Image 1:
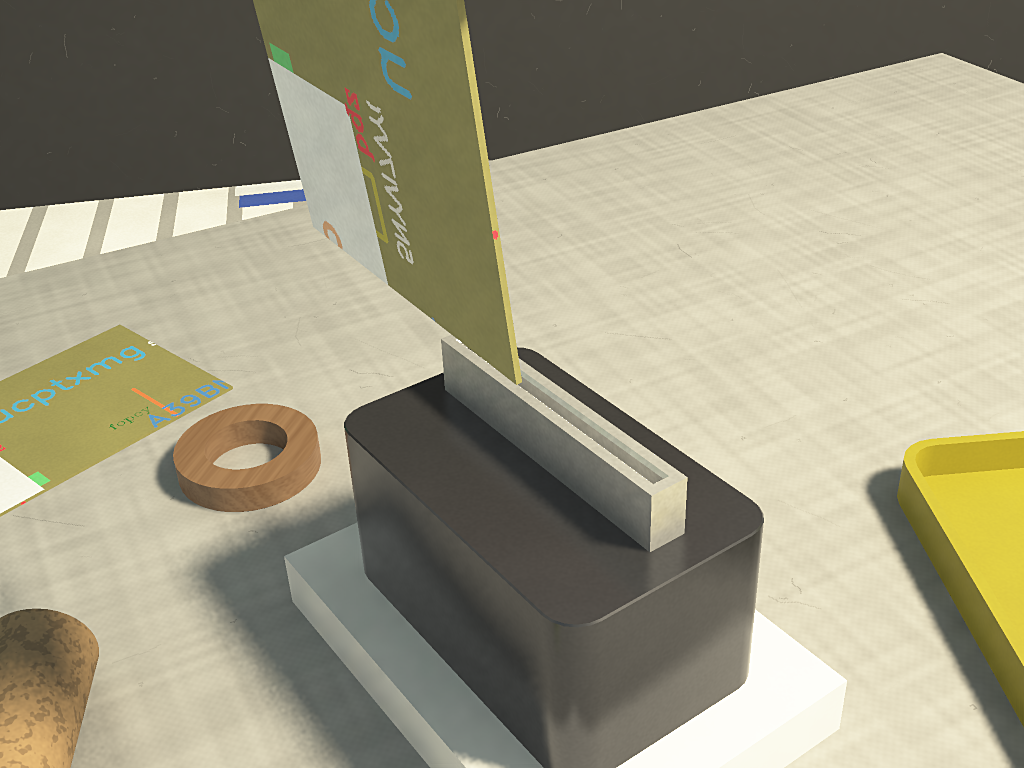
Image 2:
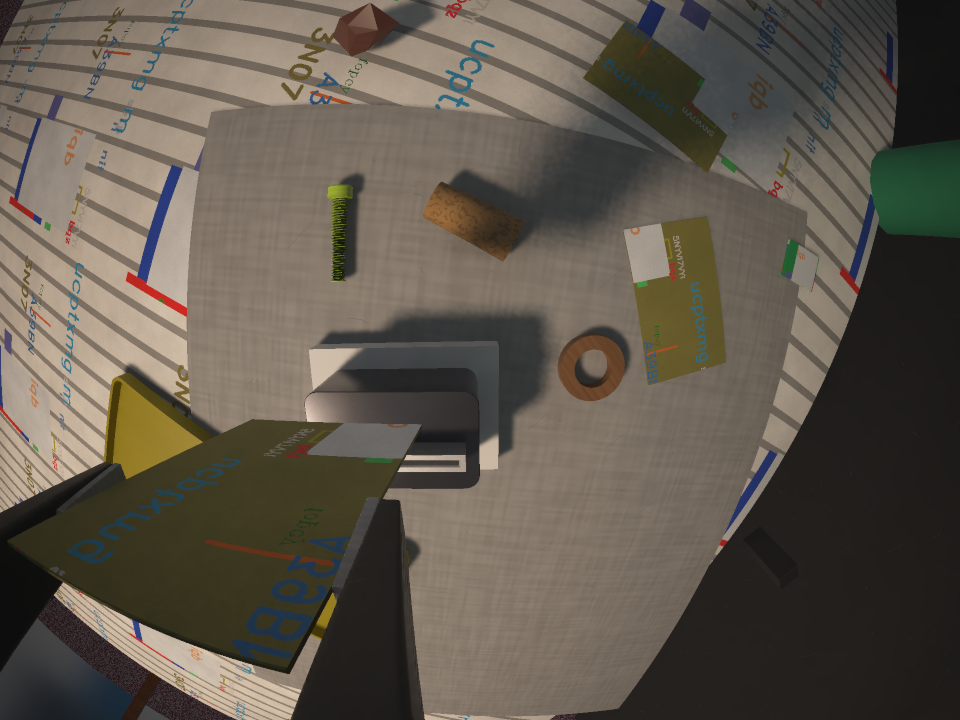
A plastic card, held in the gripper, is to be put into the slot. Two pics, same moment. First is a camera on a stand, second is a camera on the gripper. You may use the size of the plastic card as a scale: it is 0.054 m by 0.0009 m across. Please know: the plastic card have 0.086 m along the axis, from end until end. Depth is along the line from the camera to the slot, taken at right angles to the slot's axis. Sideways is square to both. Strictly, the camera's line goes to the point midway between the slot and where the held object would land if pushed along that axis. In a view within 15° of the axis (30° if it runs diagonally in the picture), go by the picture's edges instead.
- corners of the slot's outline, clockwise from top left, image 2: [322, 459], [458, 461], [458, 466], [323, 463]
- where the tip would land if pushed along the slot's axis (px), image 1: [426, 494]
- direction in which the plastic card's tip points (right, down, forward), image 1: [0.12, 0.77, 0.63]
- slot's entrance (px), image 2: [388, 463]
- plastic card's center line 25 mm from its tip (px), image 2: [293, 450]
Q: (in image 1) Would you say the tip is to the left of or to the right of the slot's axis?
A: left
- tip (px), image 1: [407, 297]
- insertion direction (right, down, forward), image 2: [-0.03, -0.23, 0.97]
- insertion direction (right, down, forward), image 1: [0.04, 0.83, 0.55]
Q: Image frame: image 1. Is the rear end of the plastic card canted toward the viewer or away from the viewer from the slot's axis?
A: toward
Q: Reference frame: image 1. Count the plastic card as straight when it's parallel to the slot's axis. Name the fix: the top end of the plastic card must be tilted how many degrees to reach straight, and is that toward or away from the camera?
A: 6 degrees away from the camera
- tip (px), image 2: [330, 423]
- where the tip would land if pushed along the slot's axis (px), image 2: [360, 387]
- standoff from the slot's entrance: 36 mm
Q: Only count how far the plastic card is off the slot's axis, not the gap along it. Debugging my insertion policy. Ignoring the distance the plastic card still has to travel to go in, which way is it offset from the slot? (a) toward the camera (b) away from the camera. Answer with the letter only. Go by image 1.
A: a
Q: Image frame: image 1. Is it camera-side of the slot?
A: Yes.
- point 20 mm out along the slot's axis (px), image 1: [550, 302]
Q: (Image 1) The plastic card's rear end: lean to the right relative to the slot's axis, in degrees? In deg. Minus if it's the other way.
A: -5
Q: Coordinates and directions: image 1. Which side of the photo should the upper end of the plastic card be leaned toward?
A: The right.
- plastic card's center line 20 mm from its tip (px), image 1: [380, 174]
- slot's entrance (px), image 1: [553, 401]
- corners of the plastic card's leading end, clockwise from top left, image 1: [317, 231], [322, 228], [515, 378], [510, 381]
